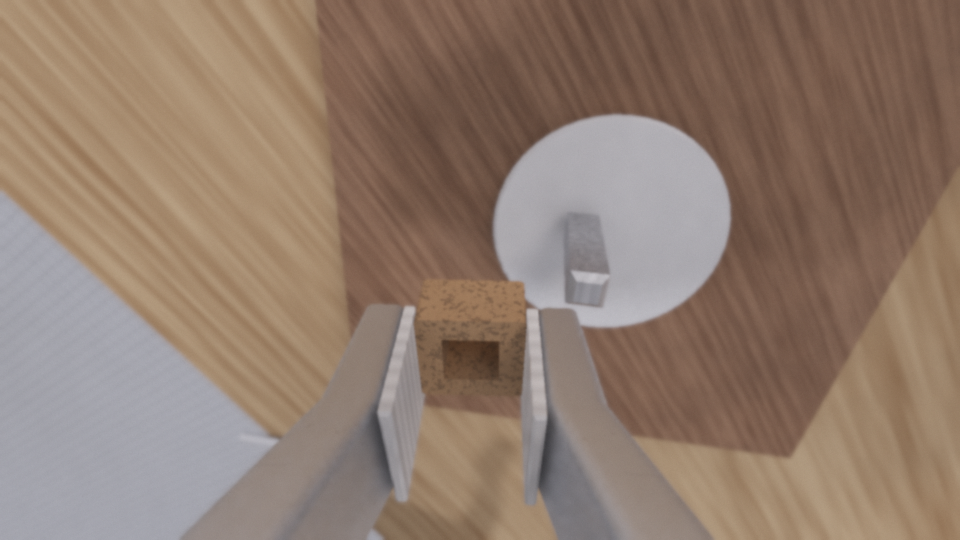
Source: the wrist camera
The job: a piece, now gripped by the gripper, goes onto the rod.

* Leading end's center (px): (474, 317)
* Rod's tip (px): (587, 293)
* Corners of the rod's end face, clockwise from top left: (577, 281), (602, 284), (597, 305), (573, 302)
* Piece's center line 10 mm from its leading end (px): (471, 355)
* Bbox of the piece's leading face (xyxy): [422, 278, 524, 352]
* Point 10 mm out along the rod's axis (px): (590, 320)
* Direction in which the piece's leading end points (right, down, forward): [0.03, -0.59, 0.81]
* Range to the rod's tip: 10.3 cm
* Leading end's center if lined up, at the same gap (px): (591, 330)
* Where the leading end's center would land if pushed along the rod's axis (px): (483, 282)
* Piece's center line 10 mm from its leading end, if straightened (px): (465, 350)

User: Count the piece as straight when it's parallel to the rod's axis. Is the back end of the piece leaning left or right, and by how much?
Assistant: Right, 6°

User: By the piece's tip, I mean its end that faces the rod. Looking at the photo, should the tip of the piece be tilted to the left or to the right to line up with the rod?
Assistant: To the right.

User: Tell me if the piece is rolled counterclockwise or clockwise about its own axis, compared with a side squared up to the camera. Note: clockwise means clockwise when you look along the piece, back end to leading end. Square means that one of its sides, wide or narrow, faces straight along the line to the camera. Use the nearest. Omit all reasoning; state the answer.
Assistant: Counterclockwise

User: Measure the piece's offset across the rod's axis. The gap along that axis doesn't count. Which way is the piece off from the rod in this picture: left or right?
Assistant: left

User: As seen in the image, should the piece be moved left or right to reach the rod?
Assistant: Right

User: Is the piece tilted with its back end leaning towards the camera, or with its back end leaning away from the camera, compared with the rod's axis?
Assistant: Away

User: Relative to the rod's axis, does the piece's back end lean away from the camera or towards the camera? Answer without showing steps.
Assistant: Away

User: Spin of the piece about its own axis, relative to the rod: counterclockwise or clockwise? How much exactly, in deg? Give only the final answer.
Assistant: 3 degrees counterclockwise

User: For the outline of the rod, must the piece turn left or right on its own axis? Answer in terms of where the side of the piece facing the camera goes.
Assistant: Right
